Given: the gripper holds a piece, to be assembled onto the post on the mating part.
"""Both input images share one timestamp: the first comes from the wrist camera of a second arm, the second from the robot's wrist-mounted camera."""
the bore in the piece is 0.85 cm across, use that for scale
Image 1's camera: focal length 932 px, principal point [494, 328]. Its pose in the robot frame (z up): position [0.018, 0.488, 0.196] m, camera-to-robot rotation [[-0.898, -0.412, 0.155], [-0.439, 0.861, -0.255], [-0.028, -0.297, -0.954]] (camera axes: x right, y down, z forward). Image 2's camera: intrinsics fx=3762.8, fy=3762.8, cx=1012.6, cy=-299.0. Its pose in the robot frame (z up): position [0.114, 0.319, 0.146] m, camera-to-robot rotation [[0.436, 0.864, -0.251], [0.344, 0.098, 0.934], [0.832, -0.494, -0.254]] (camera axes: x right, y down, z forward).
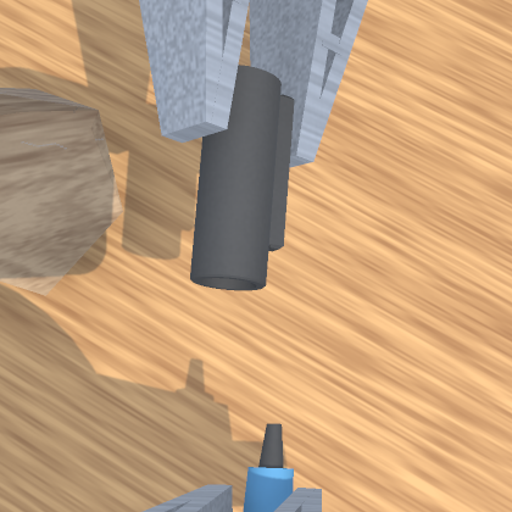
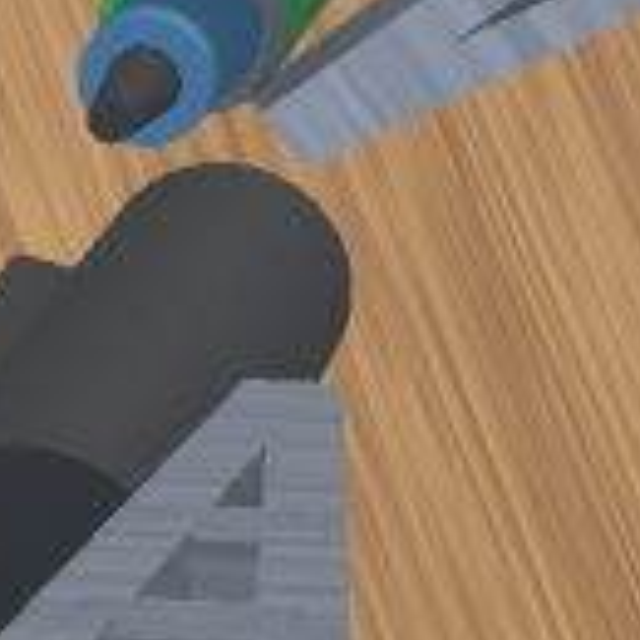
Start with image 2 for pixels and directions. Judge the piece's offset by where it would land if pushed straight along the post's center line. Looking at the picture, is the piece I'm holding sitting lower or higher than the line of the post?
lower
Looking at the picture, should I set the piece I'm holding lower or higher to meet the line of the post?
higher
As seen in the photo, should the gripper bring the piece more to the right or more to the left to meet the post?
It should bring it more to the left.
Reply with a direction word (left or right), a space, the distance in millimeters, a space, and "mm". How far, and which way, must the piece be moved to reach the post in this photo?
left 10.4 mm
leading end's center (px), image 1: [228, 283]
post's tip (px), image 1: [274, 423]
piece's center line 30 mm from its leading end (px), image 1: [243, 98]
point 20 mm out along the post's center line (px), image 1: [283, 299]
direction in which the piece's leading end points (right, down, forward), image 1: [-0.04, 0.99, -0.15]
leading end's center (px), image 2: [226, 283]
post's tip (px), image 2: [109, 121]
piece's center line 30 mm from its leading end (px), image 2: [42, 561]
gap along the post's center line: 20.7 mm
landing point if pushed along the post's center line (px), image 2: [319, 142]
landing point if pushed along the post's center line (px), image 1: [217, 419]
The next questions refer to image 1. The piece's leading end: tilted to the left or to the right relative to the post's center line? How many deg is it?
0 degrees
